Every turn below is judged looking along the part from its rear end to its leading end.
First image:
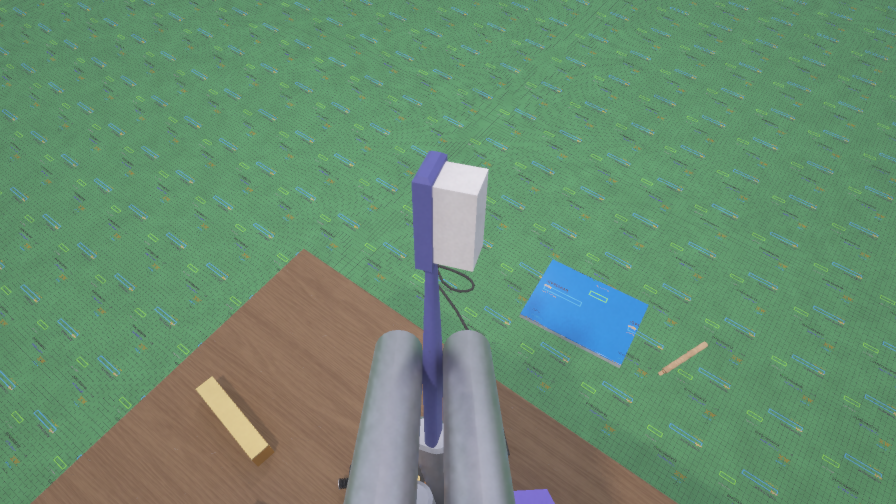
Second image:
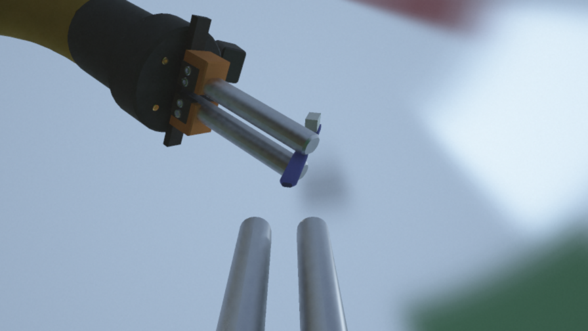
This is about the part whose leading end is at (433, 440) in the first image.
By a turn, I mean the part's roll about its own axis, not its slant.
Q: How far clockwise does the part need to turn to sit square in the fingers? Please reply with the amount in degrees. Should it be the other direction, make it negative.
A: -17

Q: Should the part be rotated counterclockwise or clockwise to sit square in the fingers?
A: Counterclockwise
